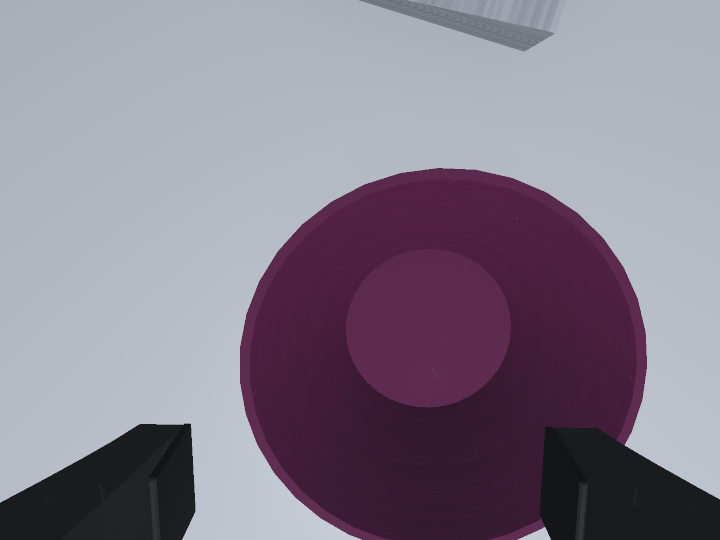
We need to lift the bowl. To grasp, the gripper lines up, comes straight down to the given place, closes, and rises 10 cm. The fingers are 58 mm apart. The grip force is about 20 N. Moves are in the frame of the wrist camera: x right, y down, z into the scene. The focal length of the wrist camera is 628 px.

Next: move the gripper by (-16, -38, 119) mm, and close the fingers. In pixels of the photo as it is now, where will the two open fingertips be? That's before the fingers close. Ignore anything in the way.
(238, 256) and (401, 257)

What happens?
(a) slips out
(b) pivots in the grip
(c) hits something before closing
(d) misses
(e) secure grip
b

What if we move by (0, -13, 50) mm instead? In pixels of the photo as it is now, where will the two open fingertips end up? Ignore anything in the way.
(247, 352) and (483, 354)

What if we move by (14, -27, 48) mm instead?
(305, 293) and (544, 295)

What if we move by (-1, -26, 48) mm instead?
(241, 297) and (480, 299)

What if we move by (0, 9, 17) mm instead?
(217, 485) and (516, 488)
